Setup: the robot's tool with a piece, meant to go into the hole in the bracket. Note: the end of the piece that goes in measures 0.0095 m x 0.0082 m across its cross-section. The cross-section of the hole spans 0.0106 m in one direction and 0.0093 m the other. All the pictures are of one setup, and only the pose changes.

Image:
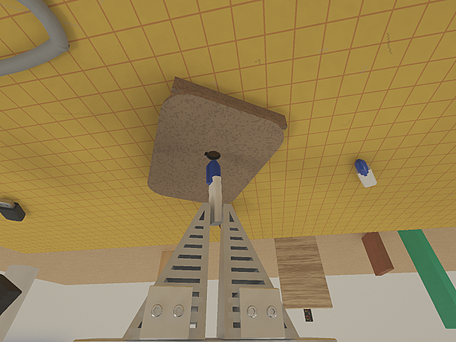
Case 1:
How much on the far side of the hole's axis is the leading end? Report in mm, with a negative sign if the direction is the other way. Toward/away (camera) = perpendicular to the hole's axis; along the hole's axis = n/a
-3
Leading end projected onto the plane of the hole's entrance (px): (214, 153)

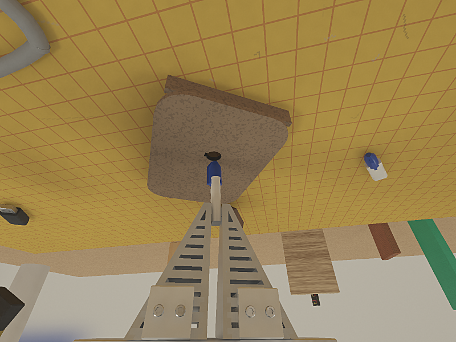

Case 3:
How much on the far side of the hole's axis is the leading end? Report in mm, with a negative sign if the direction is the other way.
+4
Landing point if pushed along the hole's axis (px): (214, 159)

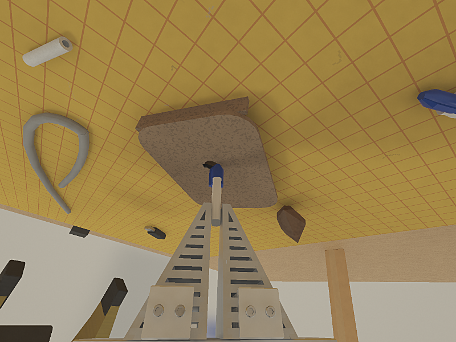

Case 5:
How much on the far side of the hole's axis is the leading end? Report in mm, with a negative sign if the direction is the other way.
-2
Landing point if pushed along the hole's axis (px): (217, 164)

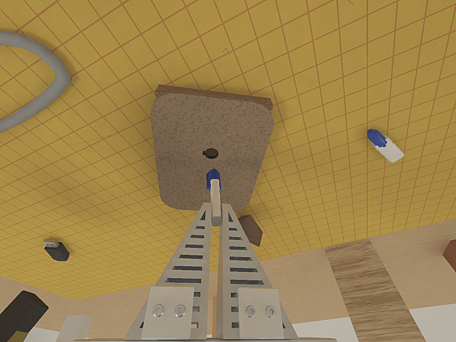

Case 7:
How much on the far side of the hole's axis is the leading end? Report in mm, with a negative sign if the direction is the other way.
+7
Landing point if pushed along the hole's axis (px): (214, 161)

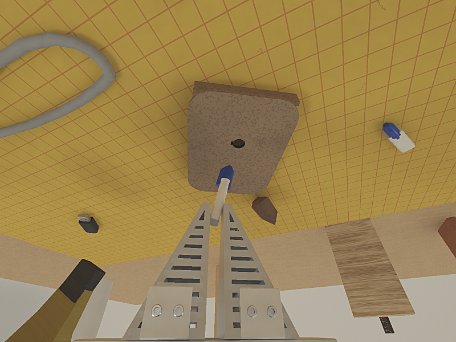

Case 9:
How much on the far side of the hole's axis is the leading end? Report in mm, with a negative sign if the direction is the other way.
-4
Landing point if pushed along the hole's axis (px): (229, 140)

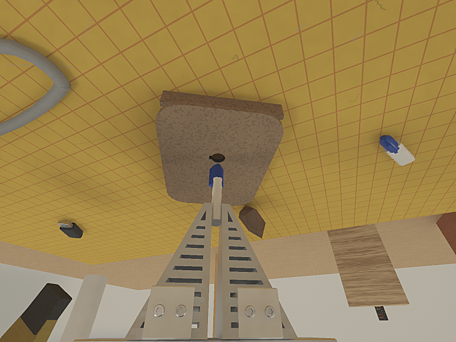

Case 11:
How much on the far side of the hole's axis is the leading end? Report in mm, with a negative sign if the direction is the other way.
0
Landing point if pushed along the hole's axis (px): (218, 158)

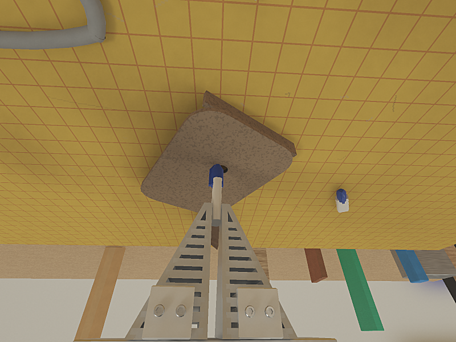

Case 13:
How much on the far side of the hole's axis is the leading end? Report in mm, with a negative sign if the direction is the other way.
-5
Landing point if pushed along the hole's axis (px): (217, 165)

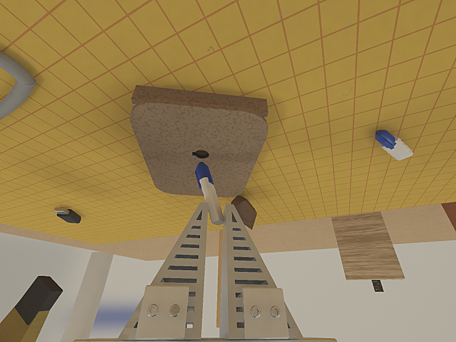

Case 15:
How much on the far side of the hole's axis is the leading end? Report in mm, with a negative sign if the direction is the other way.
+2
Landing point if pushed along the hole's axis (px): (201, 155)
